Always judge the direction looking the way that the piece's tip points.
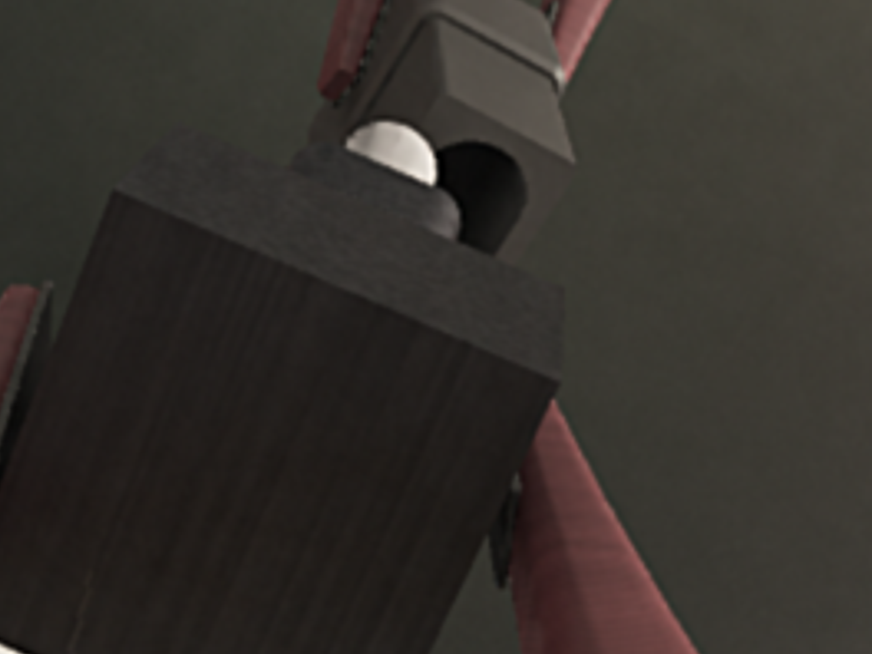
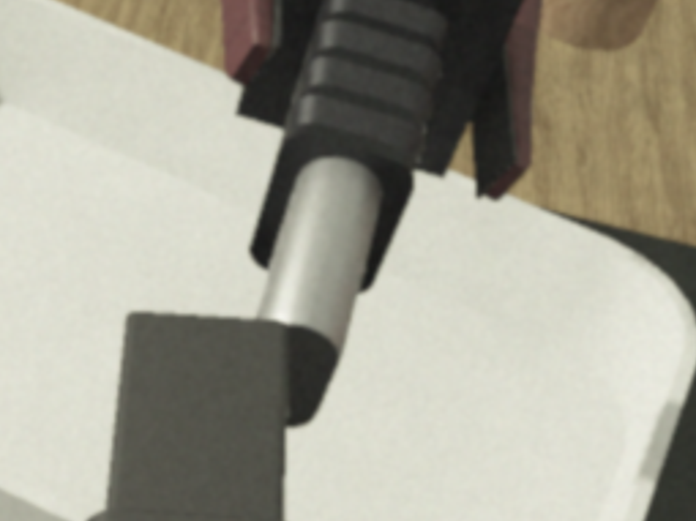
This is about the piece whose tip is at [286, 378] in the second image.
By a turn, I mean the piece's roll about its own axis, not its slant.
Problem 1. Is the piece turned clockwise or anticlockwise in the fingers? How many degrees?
18 degrees clockwise
